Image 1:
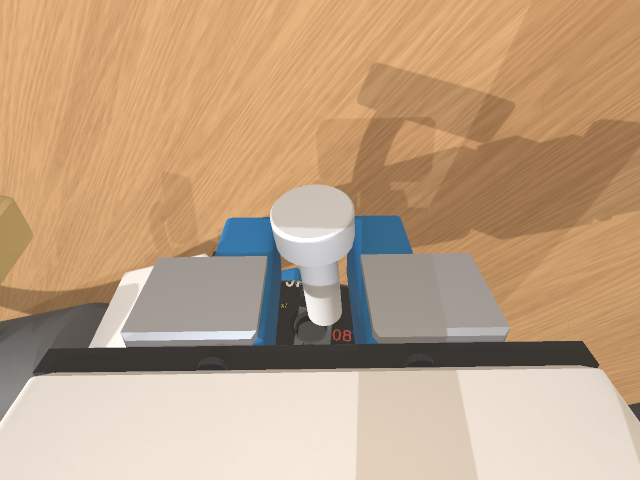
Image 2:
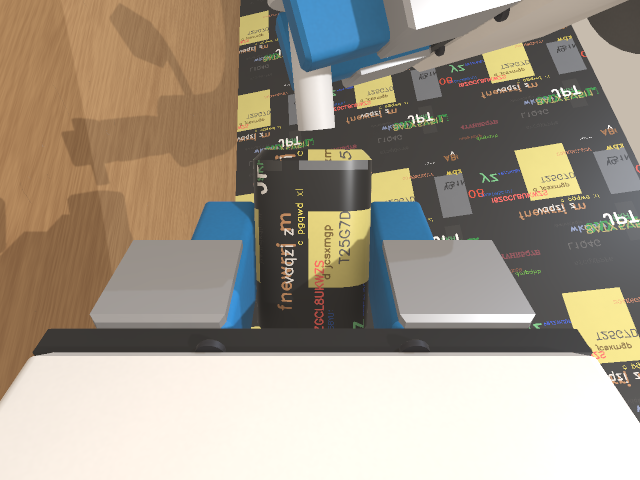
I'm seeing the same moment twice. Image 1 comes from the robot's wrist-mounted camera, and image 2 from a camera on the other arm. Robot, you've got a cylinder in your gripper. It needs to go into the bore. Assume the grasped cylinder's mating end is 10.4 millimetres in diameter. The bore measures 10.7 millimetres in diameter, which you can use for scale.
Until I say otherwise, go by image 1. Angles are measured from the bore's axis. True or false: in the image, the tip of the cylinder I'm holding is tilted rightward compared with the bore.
True
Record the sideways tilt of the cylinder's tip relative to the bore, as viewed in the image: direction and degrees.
Right, 5°
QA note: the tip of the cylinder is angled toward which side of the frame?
Right
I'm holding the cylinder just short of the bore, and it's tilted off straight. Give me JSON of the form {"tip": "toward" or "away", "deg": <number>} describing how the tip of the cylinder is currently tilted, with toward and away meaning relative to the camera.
{"tip": "toward", "deg": 6}
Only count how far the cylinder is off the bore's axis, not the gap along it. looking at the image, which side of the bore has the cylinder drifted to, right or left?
right
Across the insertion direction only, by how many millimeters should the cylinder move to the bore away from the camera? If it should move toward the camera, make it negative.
-1.1 mm
